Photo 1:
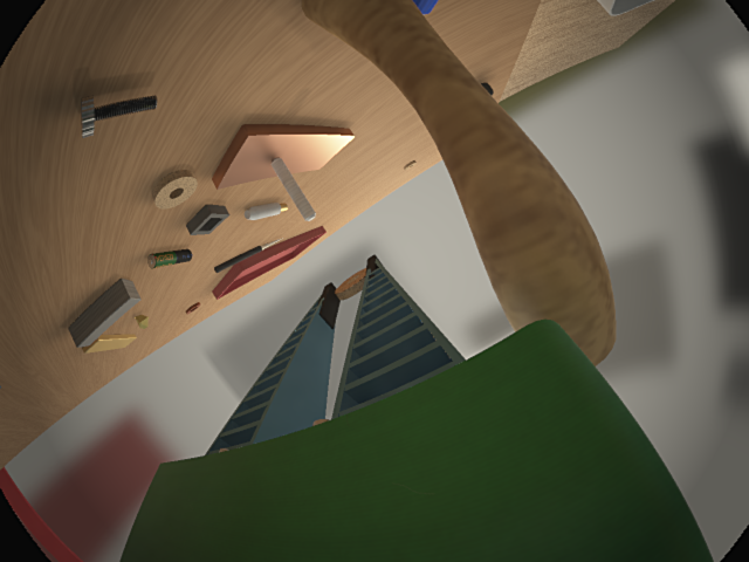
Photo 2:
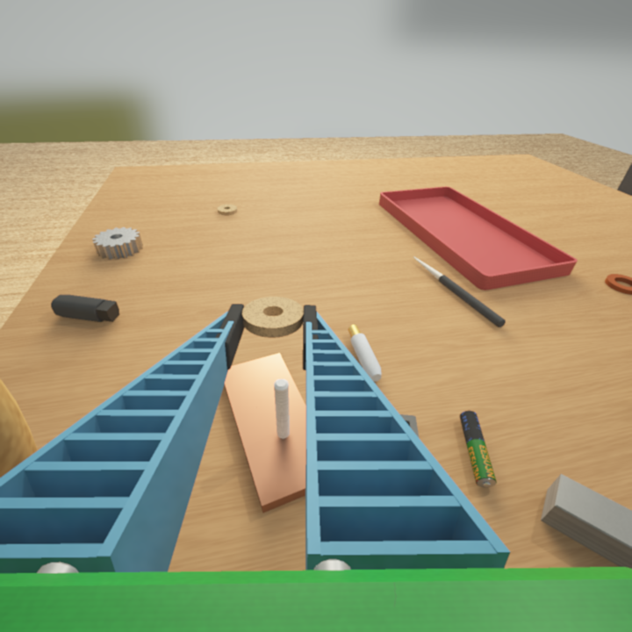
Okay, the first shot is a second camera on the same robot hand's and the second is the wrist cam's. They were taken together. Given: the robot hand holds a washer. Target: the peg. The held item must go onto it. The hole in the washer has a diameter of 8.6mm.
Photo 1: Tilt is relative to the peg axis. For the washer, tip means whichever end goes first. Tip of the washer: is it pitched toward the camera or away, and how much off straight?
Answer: Toward, 7°

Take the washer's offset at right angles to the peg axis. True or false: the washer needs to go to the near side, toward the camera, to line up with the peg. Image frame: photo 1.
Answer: False

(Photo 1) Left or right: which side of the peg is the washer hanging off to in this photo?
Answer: right

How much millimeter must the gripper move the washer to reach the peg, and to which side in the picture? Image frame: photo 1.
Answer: 1 mm to the left

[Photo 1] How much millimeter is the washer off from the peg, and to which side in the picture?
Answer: 1 mm to the right
